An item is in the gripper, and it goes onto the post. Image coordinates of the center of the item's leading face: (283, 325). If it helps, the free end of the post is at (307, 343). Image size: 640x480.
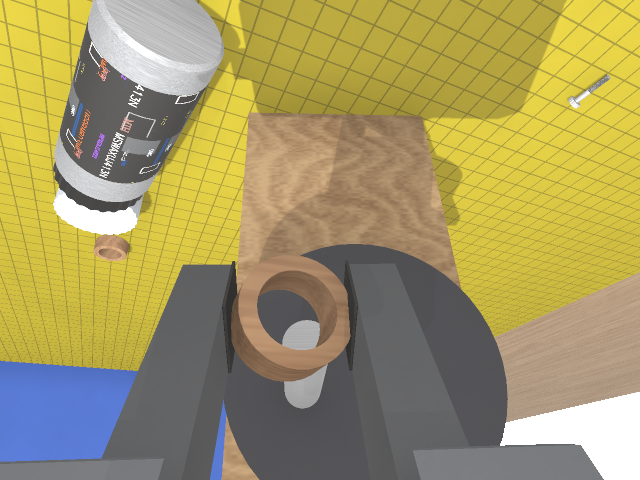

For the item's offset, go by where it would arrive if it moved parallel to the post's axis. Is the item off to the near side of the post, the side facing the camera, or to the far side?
far
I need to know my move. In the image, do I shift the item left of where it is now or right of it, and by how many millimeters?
Right of it, 5.7 mm
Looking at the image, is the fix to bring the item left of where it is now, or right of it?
The fix is to bring it right.
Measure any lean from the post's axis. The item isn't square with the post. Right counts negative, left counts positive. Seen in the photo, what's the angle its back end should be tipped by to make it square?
17.4°
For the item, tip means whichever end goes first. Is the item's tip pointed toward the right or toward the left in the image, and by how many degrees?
Toward the left, 17.4°
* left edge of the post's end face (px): (282, 343)
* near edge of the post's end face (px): (306, 368)
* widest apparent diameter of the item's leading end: 111 px
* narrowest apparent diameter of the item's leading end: 101 px
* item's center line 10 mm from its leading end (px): (297, 309)
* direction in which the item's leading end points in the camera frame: [-0.35, 0.49, 0.80]
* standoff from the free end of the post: 10.4 mm
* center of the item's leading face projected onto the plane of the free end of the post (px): (284, 340)
